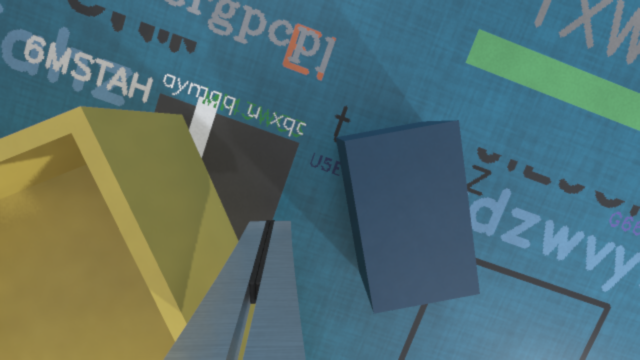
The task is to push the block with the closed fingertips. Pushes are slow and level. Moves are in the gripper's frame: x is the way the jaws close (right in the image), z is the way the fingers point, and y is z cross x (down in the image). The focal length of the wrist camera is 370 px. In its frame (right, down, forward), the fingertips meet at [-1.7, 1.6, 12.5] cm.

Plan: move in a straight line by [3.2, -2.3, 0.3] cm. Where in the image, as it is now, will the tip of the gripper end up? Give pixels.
[366, 158]

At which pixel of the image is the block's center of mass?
[400, 207]

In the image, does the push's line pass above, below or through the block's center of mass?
Above it

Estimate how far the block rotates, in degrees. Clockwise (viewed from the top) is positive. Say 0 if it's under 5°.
28

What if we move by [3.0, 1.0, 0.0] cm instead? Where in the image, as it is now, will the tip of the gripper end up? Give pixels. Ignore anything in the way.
[358, 252]

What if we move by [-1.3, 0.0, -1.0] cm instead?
[227, 239]

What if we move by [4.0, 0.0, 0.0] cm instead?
[387, 225]
